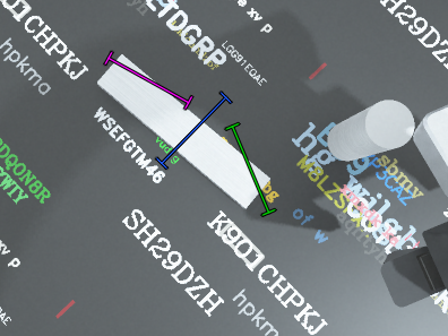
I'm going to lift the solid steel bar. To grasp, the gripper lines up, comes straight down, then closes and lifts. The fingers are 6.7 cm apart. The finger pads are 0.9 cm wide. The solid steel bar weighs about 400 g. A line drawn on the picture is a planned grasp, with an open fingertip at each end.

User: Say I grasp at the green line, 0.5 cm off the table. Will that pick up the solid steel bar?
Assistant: No.
